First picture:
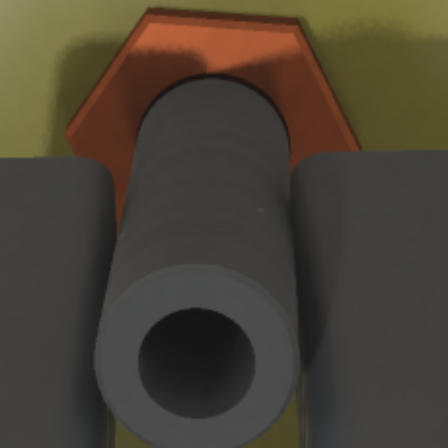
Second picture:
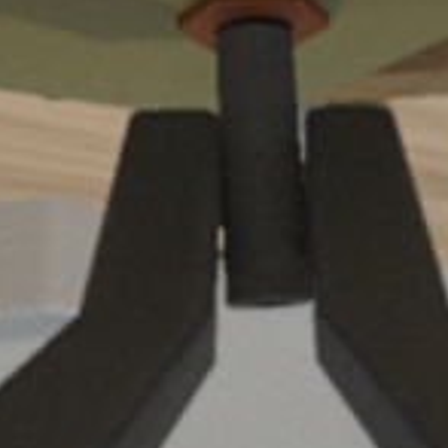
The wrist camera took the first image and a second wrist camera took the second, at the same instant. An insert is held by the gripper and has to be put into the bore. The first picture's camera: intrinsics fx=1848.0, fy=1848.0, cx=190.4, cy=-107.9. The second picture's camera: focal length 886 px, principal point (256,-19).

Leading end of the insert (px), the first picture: (212,152)
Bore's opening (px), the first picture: (213,147)
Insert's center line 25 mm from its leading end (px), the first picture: (199,325)
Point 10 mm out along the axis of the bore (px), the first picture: (207,205)
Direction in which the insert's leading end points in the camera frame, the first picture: [0.04, -0.18, 0.98]
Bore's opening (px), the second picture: (253,30)
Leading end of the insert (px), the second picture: (254,39)
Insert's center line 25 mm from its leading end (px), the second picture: (266,263)
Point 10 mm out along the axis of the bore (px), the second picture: (258,113)
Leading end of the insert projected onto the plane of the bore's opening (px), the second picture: (253,30)
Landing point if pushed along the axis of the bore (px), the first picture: (213,146)
